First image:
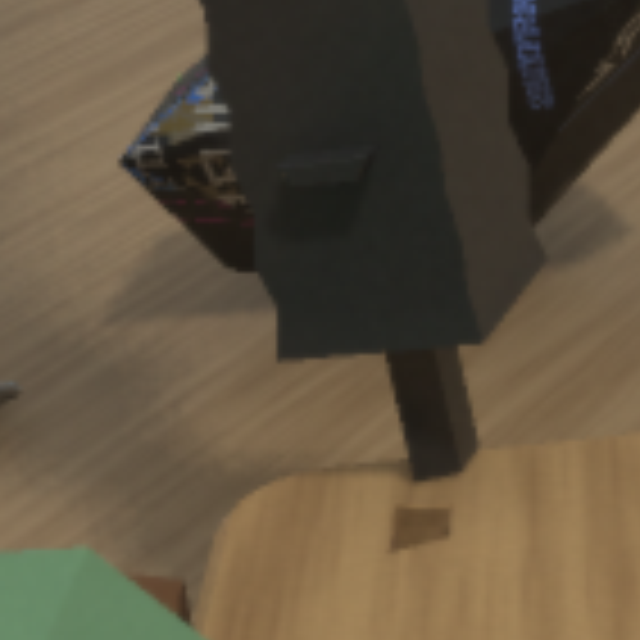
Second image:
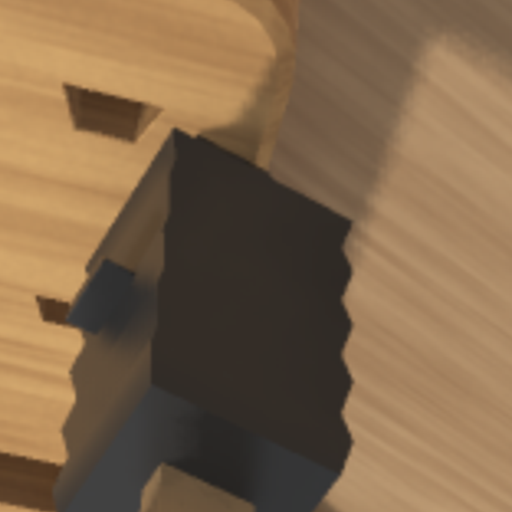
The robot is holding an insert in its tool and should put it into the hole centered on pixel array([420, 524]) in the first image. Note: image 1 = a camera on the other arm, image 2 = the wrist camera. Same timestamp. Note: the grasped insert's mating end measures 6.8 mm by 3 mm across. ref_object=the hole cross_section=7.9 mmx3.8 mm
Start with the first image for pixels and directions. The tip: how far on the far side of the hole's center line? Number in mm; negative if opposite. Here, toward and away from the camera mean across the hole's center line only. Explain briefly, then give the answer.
The first image: tip at [450, 461], hole at [420, 524]
The second image: tip at [224, 166], hole at [110, 116]
Let g be the gap along the axis, d the offset away from the first image's camera, and s the offset to the right in the first image
s ≈ 2.5 mm
In the first image it looks 3.9 mm out along the axis: 0.92 g + 0.39 d = 3.9
In the second image it looks 9.5 mm across the axis (right is positive): 1.0 d + 0.02 s = 9.5
Solving: g = 0.2 mm, d = 9.4 mm
=> 9.4

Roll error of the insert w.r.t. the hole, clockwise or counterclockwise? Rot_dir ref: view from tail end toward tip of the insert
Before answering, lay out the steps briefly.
Across its tip, its midline runs from [429, 463] to [471, 460]
Matched to the hole, that would run from [428, 466] to [472, 457]
So it's rolled about 16° clockwise
=> clockwise

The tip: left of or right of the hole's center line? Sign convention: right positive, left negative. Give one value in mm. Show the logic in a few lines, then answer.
Tip at [450, 461], hole at [420, 524]
Gap along the axis ≈ 0.3 mm
Pushed straight in, it lands at [451, 466]
Its miss has a component of 38.1 px right
Scale that way ≈ 15.03 px/mm
Offset = 38.1 / 15.03 = 2.5 mm
=> 2.5

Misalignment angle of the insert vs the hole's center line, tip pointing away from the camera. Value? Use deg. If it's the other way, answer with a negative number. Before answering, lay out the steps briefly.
If it were straight, the insert would be seen about 68° from end-on
It's seen about 69° from end-on
Its tail end leans 69 - 68 = 1° away from the camera, so its tip points towards the camera
=> -1
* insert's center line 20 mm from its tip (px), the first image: [387, 184]
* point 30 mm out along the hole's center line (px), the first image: [357, 79]
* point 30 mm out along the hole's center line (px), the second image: [70, 369]
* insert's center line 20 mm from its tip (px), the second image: [213, 311]
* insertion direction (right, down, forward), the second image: [0.01, -0.75, 0.66]
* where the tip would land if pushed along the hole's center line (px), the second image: [224, 163]
